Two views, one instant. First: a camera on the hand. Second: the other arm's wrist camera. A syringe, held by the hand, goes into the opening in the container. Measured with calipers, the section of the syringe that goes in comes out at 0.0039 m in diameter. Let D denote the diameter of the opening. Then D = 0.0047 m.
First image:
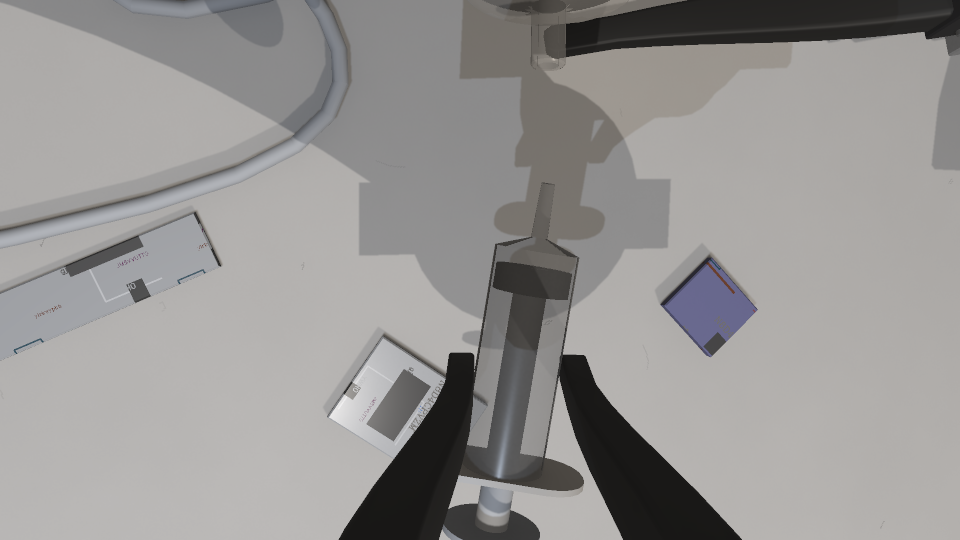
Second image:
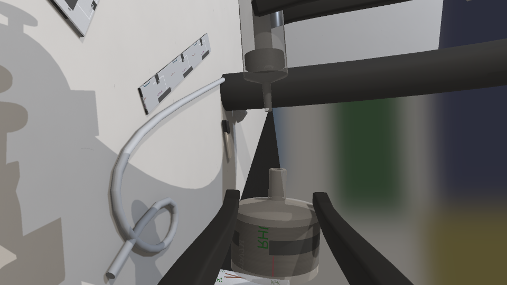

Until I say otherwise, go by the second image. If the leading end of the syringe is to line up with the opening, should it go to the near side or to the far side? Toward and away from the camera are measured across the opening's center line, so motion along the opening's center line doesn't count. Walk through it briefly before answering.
The second image: tip at (268, 111), opening at (278, 169)
The first image: tip at (548, 183), opening at (547, 65)
Let g be the gap along the axis, d the offset away from the second image's camera, and s the offset to the right in the second image
s ≈ -5.4 mm
In the second image it looks 25.6 mm out along the axis: 0.99 g + 0.15 d = 25.6
In the first image it looks 0.5 mm across the axis (right is positive): -1.0 d + 0.08 s = 0.5
Solving: g = 26.0 mm, d = -0.9 mm
=> Far side
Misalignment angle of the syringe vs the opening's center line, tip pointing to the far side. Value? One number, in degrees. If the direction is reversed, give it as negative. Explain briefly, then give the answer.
If it were straight, the syringe would be seen about 91° from end-on
It's seen about 99° from end-on
Its rear end leans 99 - 91 = 8° to the far side, so its tip points to the near side
=> -8
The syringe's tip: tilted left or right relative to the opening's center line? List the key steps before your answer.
Tip at (268, 111)
30 mm back along its center line: (263, 46)
If it were straight, that would be at (271, 43)
The difference has a component of 7.6 px left
At about 2.23 px/mm, that's 7.6 / 2.23 = 3.4 mm
Its rear end leans asin(3.4 / 30) = 7° that way, so its tip points right
=> Right
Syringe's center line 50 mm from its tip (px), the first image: (513, 391)
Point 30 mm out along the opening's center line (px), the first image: (546, 196)
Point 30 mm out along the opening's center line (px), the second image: (280, 102)
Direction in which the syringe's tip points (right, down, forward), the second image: [0.07, 0.99, -0.07]
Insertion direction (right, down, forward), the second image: [-0.03, 1.00, 0.08]
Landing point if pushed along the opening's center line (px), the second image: (266, 168)
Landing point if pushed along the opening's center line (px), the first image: (549, 73)
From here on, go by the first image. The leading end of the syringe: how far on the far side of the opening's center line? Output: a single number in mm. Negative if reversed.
5.4
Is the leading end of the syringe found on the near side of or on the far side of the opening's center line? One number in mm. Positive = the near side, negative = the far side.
-5.4
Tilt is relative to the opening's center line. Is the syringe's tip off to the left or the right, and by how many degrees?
The right, 9°
